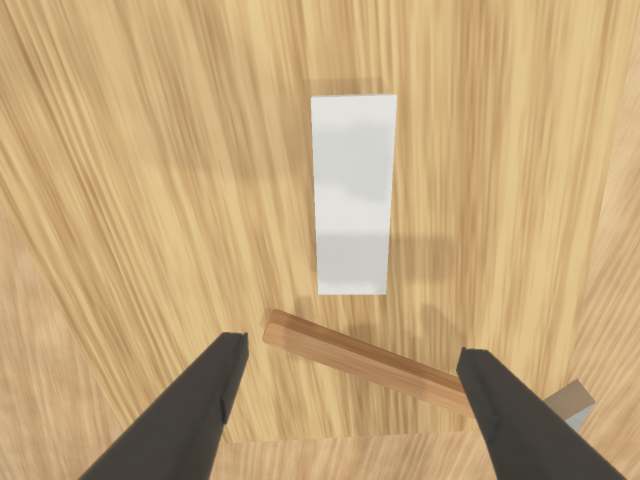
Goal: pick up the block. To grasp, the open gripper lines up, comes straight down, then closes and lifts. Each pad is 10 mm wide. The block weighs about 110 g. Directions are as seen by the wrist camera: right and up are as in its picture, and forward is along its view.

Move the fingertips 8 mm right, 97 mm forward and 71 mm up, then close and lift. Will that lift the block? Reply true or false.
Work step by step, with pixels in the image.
Open fingertips: (294, 176) and (407, 183)
Their height above the table: 8 mm
Way in: clear.
The fingers overlap it by 17 mm from their tips.
Width at the pads: 42 mm
Once gripped, the pads press on it about 5° from head-on.
Weight: about 110 g
Center of mass: (351, 200), 11 mm horizontally from the middle of where it's gripped
The pads can hold that.
Answer: true

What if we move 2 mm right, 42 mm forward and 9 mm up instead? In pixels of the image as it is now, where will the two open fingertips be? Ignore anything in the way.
(273, 295) and (426, 305)

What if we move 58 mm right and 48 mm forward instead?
(395, 313) and (543, 322)

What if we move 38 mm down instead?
(248, 463) and (458, 479)

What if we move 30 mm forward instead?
(263, 322) and (429, 333)
